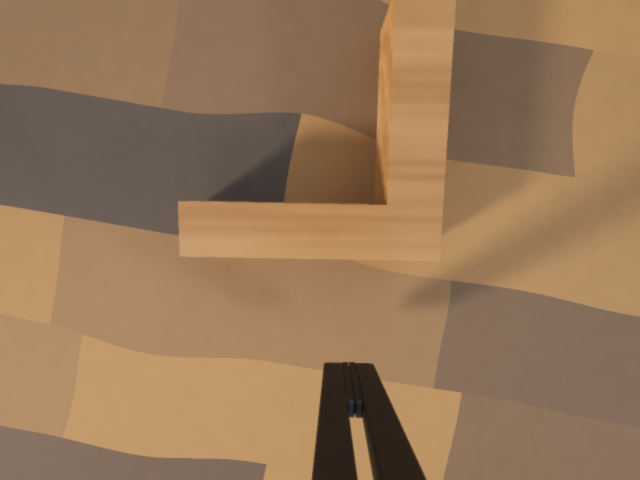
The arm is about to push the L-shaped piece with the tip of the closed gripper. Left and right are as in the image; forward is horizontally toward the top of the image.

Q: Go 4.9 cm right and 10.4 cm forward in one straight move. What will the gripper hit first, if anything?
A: The L-shaped piece
